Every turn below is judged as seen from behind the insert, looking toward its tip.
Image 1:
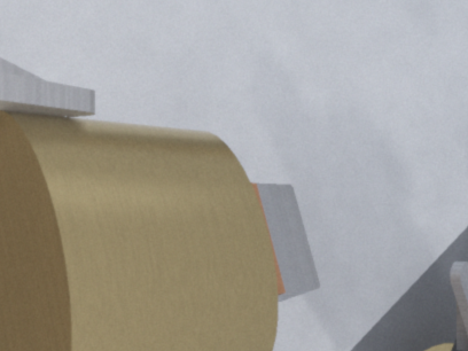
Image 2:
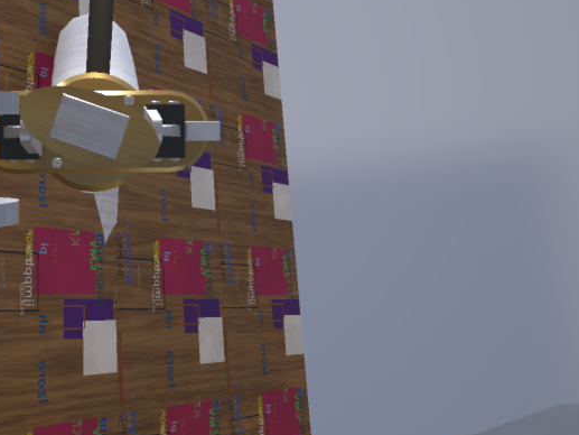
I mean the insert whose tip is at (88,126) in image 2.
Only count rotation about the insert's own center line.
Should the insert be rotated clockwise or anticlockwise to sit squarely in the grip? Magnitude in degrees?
19° clockwise
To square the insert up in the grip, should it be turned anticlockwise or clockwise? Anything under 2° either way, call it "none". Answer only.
Clockwise
